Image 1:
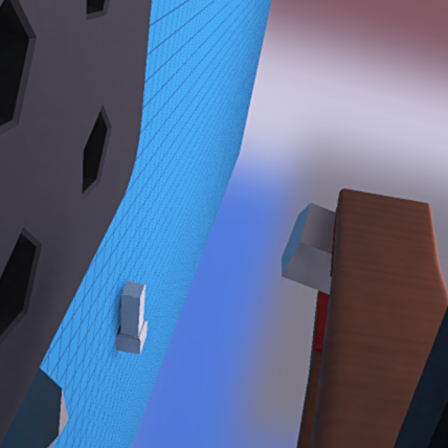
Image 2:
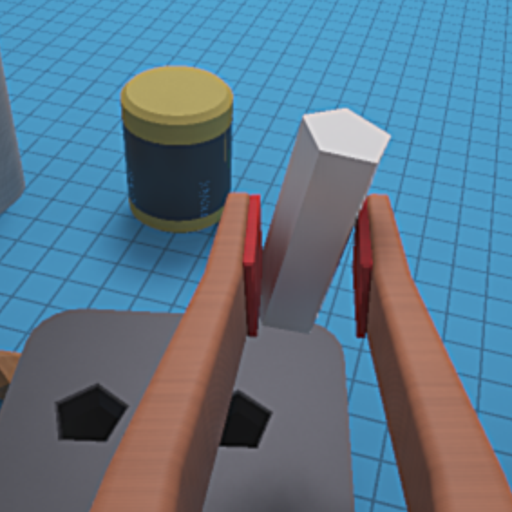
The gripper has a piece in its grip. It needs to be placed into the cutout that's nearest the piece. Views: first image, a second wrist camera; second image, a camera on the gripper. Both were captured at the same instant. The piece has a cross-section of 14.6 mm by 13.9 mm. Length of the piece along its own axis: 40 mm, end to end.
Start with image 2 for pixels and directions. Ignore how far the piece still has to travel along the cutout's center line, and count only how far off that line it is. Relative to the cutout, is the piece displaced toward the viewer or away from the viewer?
Away from the viewer
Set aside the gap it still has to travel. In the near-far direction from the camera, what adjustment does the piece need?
Move it nearer the camera.
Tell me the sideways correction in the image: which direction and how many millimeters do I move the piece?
Left, 8.8 mm
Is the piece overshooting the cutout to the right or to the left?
right
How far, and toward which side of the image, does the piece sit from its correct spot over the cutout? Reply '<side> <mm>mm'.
right 8.8mm
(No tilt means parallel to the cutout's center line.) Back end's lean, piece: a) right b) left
a
